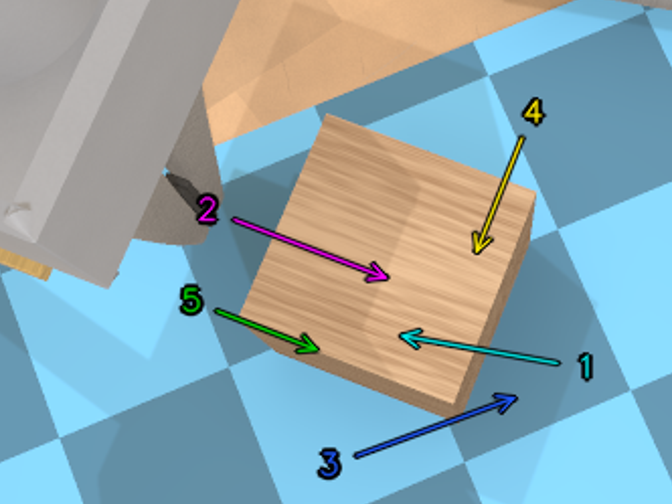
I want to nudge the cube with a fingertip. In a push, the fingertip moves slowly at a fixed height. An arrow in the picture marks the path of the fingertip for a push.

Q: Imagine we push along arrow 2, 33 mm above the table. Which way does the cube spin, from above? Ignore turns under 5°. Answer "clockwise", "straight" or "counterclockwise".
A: straight
